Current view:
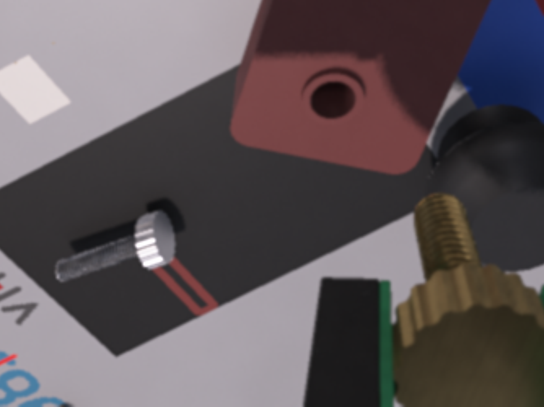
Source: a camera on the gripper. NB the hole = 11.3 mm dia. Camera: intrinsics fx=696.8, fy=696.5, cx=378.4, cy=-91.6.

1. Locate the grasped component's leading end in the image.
(438, 214)

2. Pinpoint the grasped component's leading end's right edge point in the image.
(464, 210)

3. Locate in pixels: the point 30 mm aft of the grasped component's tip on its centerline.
(473, 352)

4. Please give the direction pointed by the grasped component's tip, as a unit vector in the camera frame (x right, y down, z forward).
[-0.08, -0.23, 0.97]

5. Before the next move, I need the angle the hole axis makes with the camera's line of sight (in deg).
37°

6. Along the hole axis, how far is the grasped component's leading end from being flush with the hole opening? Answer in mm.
44.7 mm

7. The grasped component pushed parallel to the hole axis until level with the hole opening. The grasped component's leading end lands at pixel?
(402, 72)

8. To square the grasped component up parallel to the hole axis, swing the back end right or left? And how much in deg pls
Right, 1°

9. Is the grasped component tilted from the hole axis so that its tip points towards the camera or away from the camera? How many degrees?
Away, 9°

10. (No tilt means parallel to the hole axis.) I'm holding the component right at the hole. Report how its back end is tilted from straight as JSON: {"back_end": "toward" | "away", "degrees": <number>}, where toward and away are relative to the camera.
{"back_end": "toward", "degrees": 9}

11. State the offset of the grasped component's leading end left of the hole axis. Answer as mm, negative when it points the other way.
-17.9

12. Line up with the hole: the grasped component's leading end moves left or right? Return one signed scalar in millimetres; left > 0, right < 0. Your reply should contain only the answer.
17.9

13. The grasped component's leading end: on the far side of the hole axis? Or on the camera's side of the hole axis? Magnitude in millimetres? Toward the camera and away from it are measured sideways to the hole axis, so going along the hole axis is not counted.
Camera's side, 4.3 mm
